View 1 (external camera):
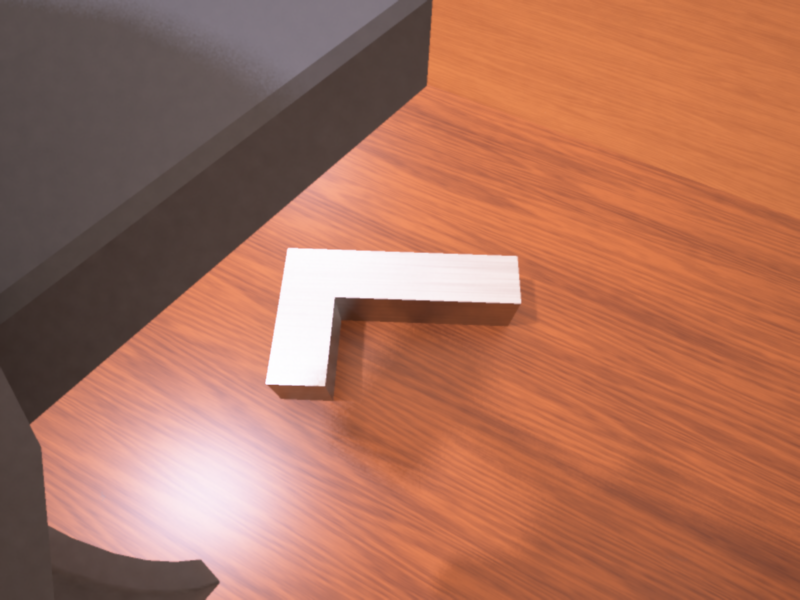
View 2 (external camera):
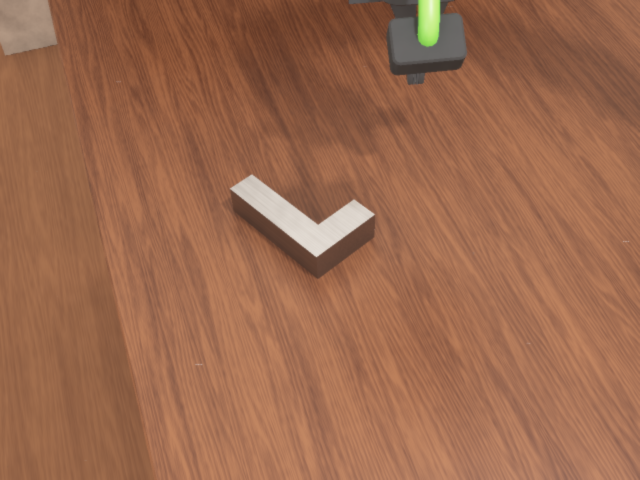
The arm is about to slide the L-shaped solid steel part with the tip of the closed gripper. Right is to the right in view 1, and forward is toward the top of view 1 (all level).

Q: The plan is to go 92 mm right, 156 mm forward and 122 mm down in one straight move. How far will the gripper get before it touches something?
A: About 174 mm
